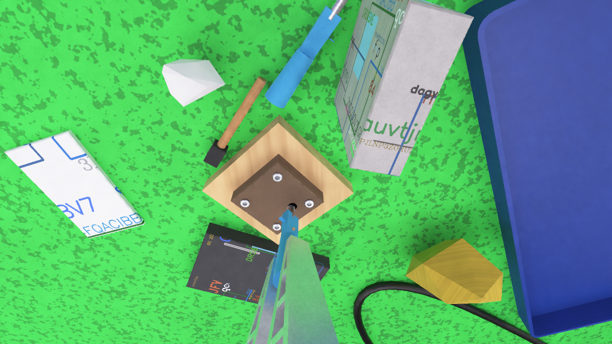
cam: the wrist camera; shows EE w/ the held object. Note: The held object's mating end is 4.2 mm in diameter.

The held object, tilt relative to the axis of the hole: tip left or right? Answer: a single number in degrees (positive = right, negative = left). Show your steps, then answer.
Tip at [291, 208]
20 mm back along its center line: [289, 230]
If it were straight, that would be at [290, 235]
The difference has a component of 0.4 px left
At about 2.1 px/mm, that's 0.4 / 2.1 = 0.2 mm
Its back end leans asin(0.2 / 20) = 1° that way, so its tip points right
Answer: 1
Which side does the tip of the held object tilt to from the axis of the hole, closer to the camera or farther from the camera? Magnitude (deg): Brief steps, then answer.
Tip at [291, 208]
20 mm back along its center line: [289, 230]
If it were straight, that would be at [290, 235]
The difference has a component of 5.1 px closer to the camera
At about 1.51 px/mm, that's 5.1 / 1.51 = 3.4 mm
Its back end leans asin(3.4 / 20) = 10° that way, so its tip points farther from the camera
Answer: 10° farther
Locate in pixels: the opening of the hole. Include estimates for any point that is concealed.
[292, 206]
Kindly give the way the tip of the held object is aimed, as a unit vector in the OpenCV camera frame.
[-0.01, -0.41, 0.91]
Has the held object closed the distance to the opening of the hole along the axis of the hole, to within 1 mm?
Yes
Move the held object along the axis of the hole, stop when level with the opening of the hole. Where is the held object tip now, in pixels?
[291, 207]
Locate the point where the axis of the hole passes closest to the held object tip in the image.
[292, 207]
